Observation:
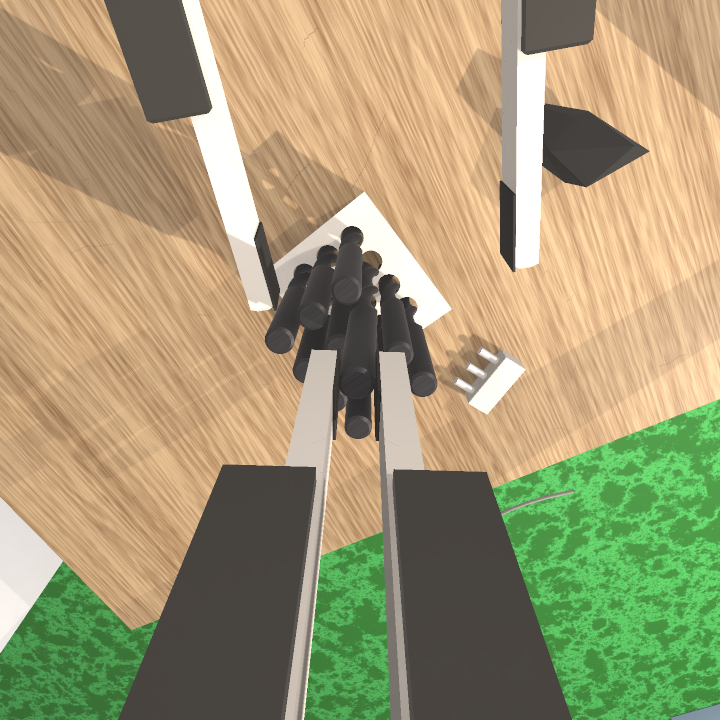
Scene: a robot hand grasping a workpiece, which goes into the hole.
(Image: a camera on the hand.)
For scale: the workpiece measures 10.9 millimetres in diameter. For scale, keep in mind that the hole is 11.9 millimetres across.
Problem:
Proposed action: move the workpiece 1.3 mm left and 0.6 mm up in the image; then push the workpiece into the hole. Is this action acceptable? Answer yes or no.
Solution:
No. That move goes the wrong way. Tilt the workpiece's back end 2° right, pivoting on its leading end. Shift the workpiece 1.3 mm right and 0.6 mm up in the image. Then slide it straight in.

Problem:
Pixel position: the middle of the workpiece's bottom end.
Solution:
(368, 268)

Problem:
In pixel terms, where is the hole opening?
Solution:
(370, 262)

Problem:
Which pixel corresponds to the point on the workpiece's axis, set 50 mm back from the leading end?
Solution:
(364, 302)

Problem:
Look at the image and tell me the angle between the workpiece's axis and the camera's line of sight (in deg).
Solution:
16°

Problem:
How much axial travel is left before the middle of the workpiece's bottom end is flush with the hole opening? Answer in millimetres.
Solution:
Hard to tell from nearly end-on: probably 0 to 18 mm. A look from the side would settle it.

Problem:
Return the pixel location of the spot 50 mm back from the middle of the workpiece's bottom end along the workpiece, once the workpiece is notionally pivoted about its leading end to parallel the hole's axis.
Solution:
(369, 300)

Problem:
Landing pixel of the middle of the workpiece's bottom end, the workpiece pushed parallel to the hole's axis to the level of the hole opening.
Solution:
(368, 263)
